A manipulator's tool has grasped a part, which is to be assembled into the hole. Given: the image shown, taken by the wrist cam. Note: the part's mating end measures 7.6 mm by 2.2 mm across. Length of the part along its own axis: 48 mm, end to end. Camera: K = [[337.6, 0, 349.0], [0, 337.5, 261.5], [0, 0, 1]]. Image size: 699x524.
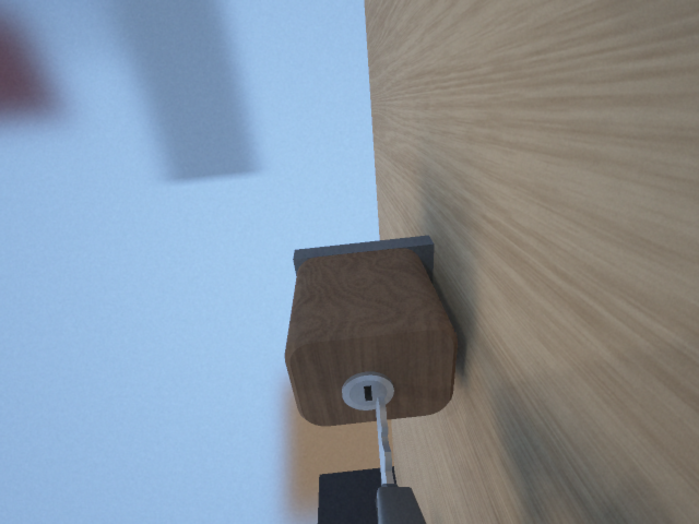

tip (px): [380, 398]
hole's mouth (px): [368, 393]
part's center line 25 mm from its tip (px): [387, 482]
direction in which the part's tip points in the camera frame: [-0.03, -0.76, 0.65]
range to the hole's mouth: 13.0 cm
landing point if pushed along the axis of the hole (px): [379, 391]
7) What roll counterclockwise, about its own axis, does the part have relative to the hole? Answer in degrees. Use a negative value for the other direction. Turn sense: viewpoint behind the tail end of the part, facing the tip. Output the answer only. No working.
-12
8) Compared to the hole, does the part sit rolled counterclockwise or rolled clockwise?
clockwise
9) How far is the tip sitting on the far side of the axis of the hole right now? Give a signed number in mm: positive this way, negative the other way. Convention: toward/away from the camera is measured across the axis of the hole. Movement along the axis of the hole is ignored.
0
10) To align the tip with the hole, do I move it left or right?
left
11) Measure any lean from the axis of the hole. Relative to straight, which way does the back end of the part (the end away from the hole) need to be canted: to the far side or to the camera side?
Camera side
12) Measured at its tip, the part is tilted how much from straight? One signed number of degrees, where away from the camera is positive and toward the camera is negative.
-19°
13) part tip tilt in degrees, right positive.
3
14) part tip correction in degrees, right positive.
-3
